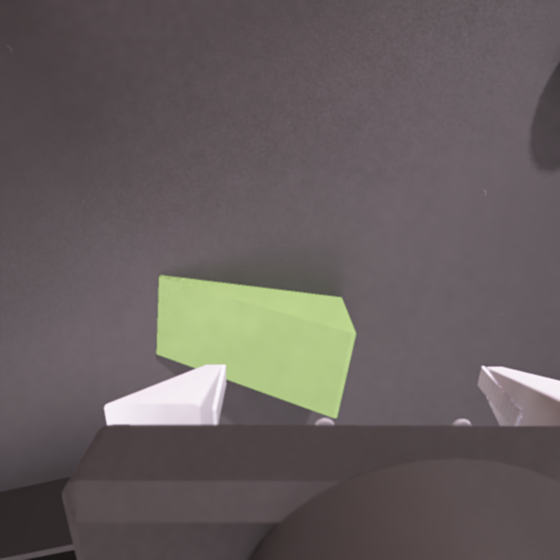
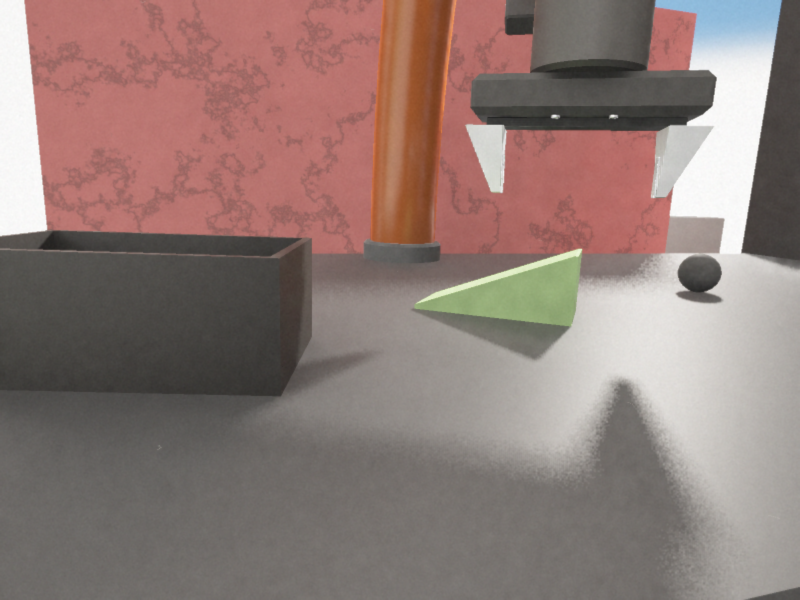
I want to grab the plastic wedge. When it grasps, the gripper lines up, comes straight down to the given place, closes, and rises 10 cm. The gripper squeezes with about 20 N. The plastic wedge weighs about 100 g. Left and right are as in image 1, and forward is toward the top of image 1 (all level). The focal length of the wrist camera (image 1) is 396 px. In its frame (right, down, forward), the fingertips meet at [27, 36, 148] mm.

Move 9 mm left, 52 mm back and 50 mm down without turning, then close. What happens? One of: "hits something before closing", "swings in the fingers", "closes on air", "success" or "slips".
slips

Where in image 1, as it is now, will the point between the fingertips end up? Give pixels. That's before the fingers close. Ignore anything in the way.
[313, 404]
